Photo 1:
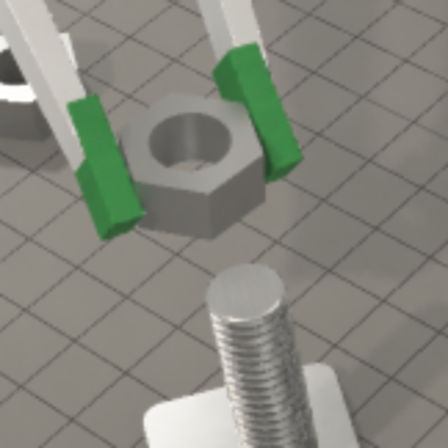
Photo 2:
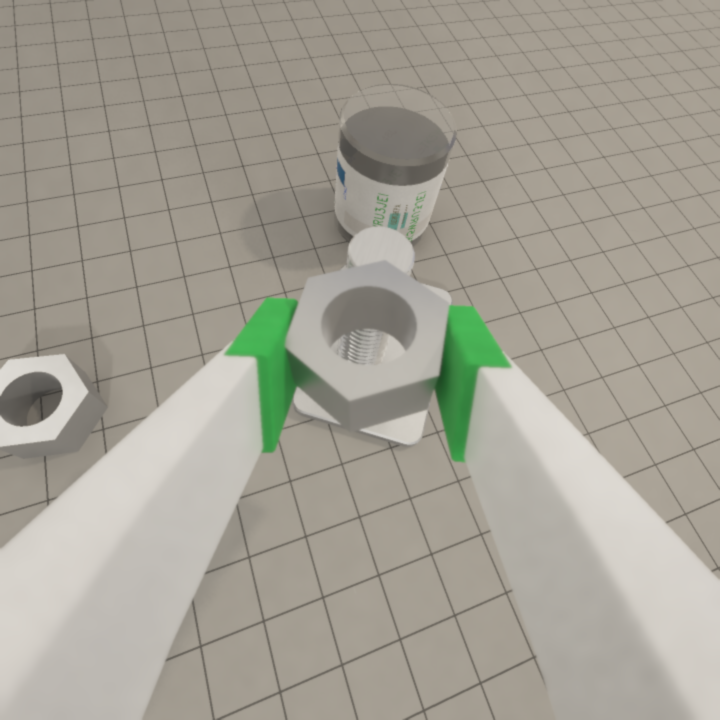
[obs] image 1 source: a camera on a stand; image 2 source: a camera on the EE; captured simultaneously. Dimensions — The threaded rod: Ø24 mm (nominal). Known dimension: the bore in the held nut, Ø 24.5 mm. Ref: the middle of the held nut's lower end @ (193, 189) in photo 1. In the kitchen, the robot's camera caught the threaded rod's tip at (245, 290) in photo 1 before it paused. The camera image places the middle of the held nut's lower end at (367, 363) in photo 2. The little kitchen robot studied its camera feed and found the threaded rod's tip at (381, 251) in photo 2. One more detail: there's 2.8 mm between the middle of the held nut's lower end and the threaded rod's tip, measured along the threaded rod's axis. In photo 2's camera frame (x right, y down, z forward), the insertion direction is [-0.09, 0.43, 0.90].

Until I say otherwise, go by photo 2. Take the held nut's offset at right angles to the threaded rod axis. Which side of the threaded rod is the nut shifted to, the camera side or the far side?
The camera side, 44.2 mm.
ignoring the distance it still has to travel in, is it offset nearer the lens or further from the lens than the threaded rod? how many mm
nearer the lens, 44.2 mm
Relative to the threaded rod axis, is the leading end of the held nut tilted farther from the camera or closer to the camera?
closer
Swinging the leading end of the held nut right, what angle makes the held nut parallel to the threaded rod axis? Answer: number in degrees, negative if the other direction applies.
-6
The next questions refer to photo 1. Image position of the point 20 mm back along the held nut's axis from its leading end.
(190, 142)
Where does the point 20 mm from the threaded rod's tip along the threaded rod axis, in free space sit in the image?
(234, 242)
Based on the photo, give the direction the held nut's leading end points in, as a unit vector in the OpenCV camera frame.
[-0.03, 0.70, 0.71]
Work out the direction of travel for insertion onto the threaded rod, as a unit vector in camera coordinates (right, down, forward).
[0.09, 0.72, 0.69]
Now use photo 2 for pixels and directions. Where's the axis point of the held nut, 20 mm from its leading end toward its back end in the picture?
(368, 324)
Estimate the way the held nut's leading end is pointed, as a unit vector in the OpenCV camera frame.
[-0.01, 0.51, 0.86]
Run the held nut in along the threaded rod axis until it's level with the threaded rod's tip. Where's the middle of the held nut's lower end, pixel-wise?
(366, 367)
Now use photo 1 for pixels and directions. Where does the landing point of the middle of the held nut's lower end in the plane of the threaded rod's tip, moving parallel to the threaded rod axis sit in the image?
(195, 196)
